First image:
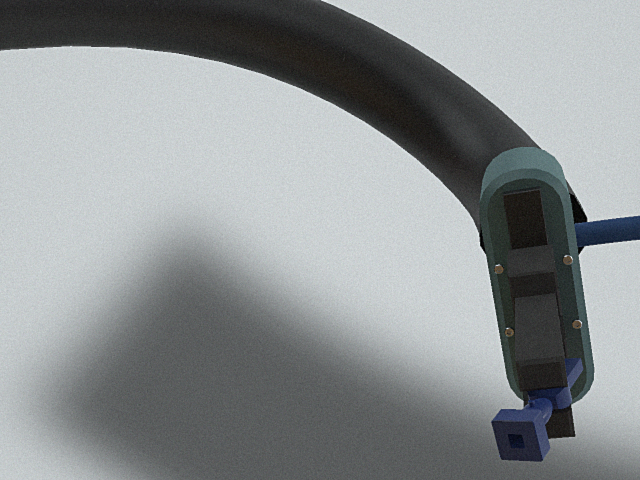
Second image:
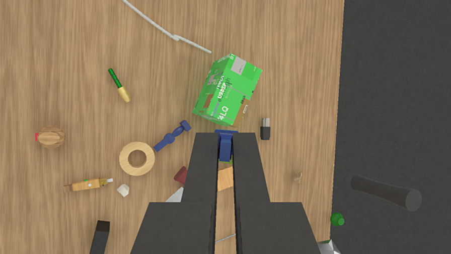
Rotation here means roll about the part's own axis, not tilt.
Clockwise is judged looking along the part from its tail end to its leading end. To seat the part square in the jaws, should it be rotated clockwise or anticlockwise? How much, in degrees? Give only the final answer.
4 deg anticlockwise
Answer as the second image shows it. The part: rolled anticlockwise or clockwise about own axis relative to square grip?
Clockwise
